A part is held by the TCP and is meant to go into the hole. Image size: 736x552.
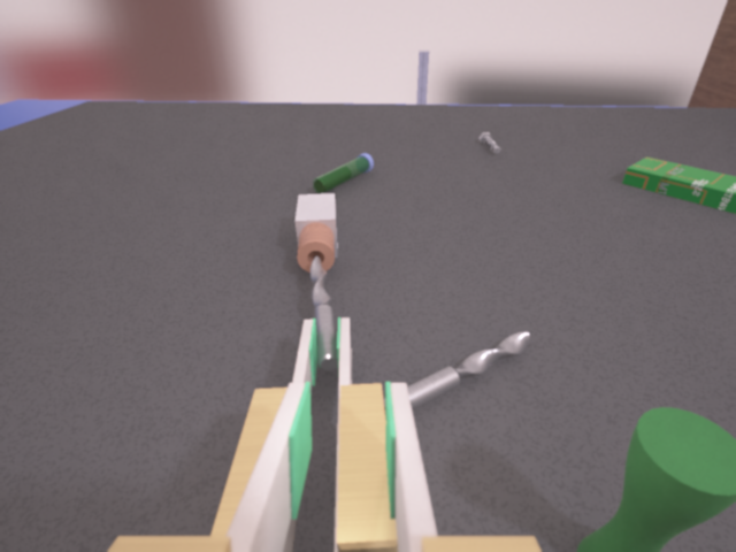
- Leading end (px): (317, 263)
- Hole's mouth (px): (316, 257)
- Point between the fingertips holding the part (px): (328, 335)
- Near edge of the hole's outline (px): (316, 250)
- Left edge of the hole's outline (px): (307, 257)
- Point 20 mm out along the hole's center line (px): (315, 275)
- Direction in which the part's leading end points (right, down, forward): [-0.16, -0.54, 0.82]
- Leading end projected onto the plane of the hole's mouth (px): (317, 257)

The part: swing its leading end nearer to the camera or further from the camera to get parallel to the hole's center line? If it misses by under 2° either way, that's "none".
none
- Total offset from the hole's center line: 0.1 cm
